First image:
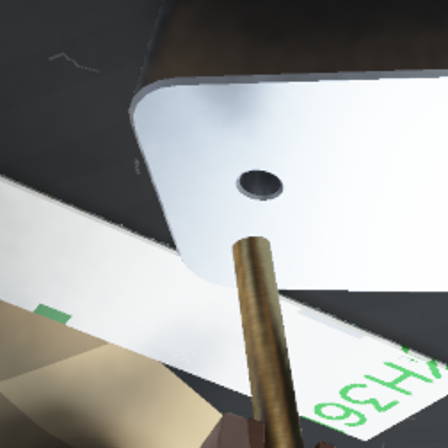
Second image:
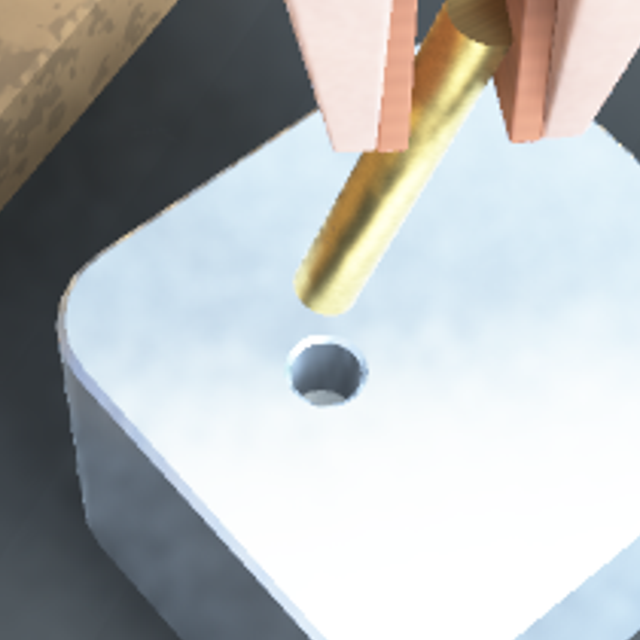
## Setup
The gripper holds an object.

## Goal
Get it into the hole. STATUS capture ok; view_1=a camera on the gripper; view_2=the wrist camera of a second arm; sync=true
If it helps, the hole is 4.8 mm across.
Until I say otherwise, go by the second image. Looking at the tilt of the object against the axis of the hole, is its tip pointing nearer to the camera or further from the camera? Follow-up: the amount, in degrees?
Nearer, 4 degrees
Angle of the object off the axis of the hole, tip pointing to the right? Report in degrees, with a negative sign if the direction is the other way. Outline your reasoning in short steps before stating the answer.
Tip at (324, 287)
20 mm back along its center line: (436, 95)
If it were straight, that would be at (339, 96)
The difference has a component of 97.0 px to the right
At about 18.15 px/mm, that's 97.0 / 18.15 = 5.3 mm
Its tail end leans asin(5.3 / 20) = 15° that way, so its tip points to the left
Answer: -15
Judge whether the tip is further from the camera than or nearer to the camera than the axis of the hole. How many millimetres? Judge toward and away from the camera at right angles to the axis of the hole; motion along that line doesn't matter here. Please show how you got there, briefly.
The second image: tip at (324, 287), hole at (326, 370)
The first image: tip at (251, 246), hole at (259, 185)
Let g be the gap along the axis, d the offset away from the second image's camera, and s the offset to the right in the second image
s ≈ -0.5 mm
In the second image it looks 5.3 mm out along the axis: 0.49 g + 0.87 d = 5.3
In the first image it looks 6.5 mm out along the axis: 0.79 g - 0.53 d + 0.31 s = 6.5
Solving: g = 9.1 mm, d = 1.0 mm
Answer: Further, 1.0 mm
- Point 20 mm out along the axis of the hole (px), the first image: (236, 345)
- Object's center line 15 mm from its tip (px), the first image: (271, 385)
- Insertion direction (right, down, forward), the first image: [0.12, -0.66, 0.74]
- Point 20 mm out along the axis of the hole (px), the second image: (340, 204)
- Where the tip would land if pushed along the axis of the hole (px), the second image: (319, 357)
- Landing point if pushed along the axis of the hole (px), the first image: (260, 179)
